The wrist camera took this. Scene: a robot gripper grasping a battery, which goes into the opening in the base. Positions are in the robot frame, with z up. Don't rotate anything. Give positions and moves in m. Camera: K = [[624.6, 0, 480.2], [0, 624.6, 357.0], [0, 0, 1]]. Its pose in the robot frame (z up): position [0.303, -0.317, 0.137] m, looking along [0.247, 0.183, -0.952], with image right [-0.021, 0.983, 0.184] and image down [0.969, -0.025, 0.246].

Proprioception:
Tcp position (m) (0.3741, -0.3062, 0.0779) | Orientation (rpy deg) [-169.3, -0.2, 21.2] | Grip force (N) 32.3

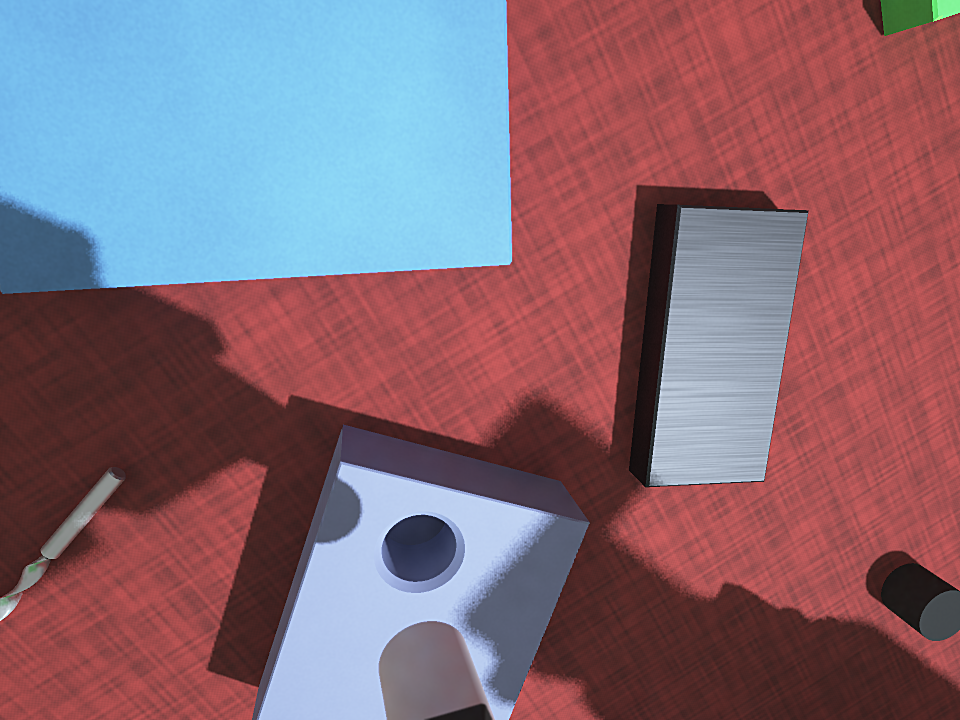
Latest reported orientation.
[-169.3, -0.2, 21.2]

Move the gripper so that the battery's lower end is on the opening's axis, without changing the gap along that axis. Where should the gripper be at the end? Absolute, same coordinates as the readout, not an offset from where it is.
(0.3741, -0.3039, 0.0779)

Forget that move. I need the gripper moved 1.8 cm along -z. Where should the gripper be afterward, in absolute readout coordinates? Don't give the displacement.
(0.3741, -0.3062, 0.0599)
